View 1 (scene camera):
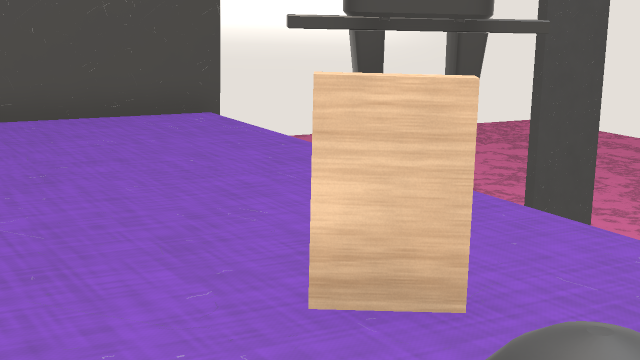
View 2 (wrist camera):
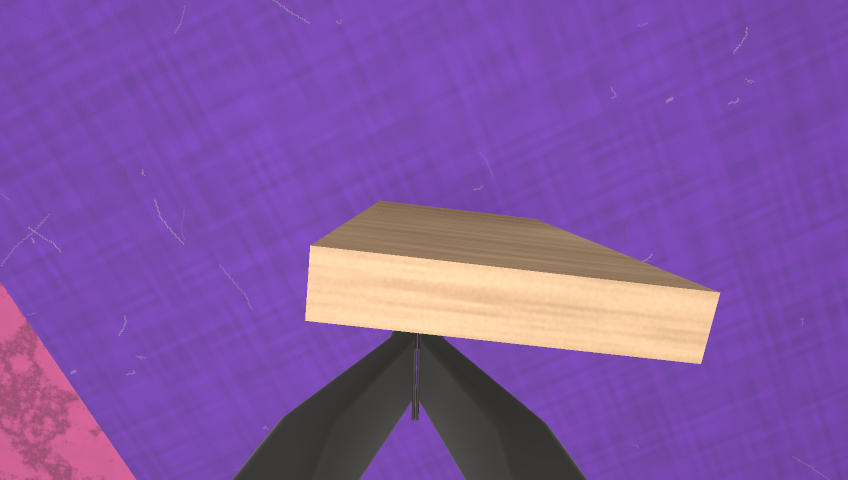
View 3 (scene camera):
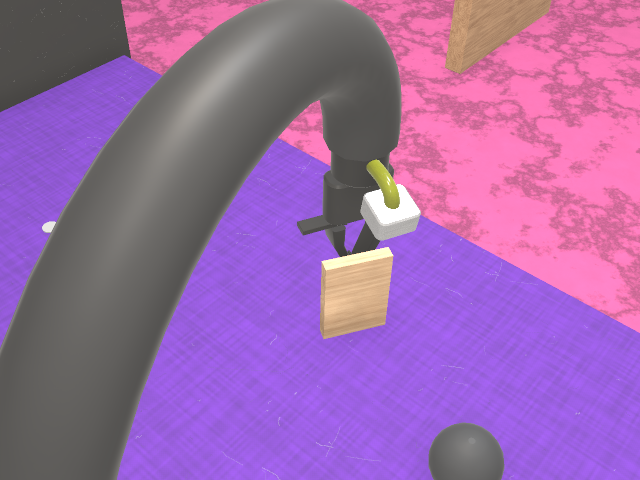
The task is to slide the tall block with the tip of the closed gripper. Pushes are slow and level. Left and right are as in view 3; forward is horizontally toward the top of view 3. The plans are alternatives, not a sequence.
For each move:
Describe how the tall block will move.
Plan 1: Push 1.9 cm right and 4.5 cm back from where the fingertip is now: It starts to tip over.
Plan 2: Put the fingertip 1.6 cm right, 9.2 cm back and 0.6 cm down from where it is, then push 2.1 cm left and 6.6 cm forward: It starts to tip over.
